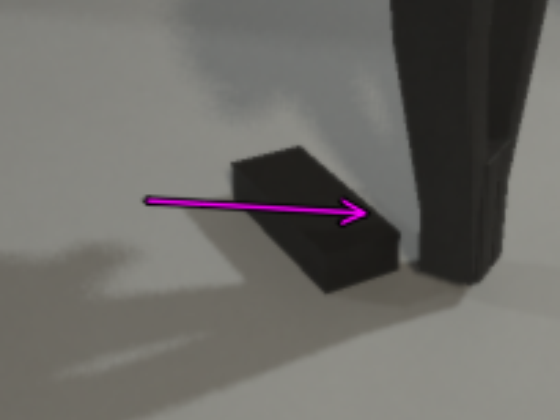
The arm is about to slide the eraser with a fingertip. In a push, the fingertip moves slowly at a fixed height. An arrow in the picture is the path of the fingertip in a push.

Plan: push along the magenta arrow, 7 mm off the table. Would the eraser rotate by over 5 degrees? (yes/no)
yes
